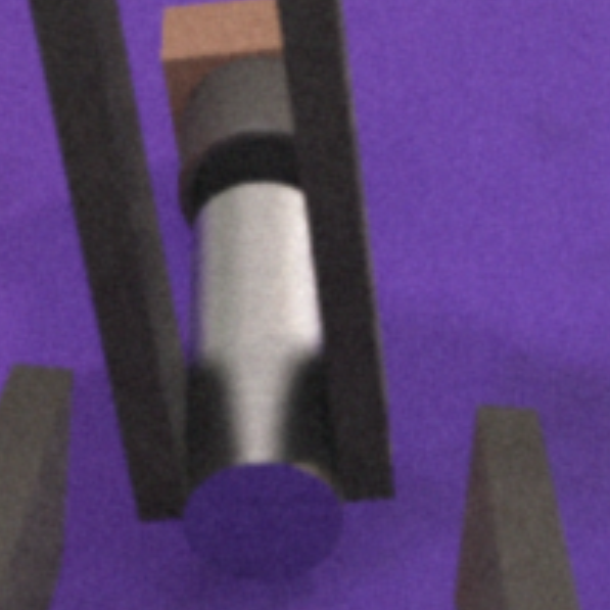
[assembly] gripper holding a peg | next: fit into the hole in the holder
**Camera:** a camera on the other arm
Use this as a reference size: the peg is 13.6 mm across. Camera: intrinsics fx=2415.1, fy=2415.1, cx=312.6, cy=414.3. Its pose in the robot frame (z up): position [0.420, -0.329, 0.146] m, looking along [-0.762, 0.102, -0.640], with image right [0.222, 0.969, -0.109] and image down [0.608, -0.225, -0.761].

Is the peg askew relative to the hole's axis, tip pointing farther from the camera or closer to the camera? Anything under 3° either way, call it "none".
none

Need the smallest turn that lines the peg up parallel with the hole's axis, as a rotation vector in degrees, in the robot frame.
[0, 0, 0]

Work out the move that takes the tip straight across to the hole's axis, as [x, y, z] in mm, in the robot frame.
[0.0, 0.2, 0.0]

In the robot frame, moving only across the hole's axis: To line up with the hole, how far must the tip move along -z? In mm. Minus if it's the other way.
0.0

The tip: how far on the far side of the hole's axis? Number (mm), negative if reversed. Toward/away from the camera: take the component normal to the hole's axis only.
0.0

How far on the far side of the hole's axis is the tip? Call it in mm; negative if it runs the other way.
0.0
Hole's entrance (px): [262, 197]
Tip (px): [261, 241]
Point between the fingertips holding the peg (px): [266, 454]
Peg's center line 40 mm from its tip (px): [263, 517]
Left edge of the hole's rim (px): [190, 197]
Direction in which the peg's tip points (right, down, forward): [-0.02, -0.64, 0.77]
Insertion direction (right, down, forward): [-0.02, -0.64, 0.77]
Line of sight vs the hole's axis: 35°
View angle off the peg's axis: 36°
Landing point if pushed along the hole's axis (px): [260, 197]
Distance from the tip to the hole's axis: 0.2 mm
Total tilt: 0°
